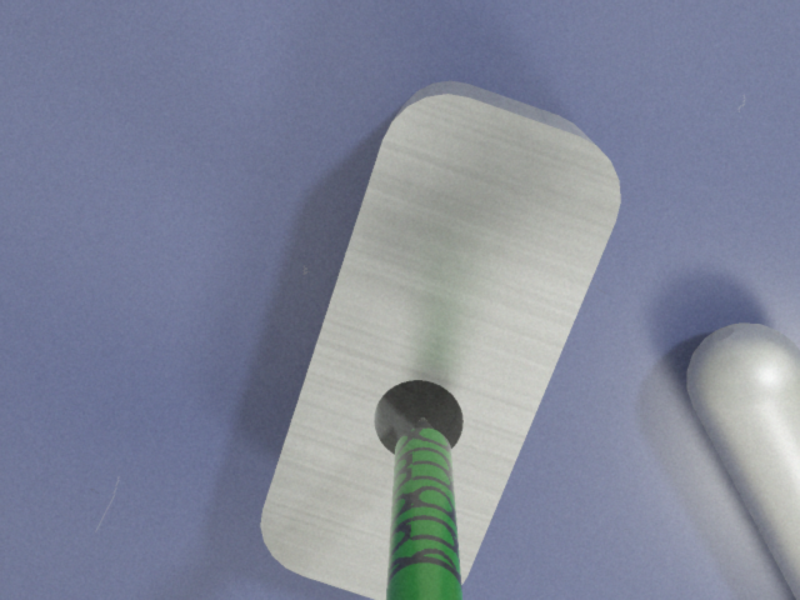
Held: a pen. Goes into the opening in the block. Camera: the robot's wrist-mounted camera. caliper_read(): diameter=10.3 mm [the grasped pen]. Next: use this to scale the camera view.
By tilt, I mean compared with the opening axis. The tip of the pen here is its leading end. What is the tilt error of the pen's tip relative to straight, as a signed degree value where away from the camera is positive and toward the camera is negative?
+1.7°
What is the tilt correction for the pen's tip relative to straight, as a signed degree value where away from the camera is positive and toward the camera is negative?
-1.7°
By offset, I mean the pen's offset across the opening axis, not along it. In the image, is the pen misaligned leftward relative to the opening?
No
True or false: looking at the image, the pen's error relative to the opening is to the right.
True
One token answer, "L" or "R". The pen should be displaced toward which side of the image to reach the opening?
L
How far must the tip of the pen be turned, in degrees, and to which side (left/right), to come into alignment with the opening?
2.5 degrees, right
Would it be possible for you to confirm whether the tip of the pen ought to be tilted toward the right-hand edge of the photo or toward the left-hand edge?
It ought to be tilted toward the right-hand edge.
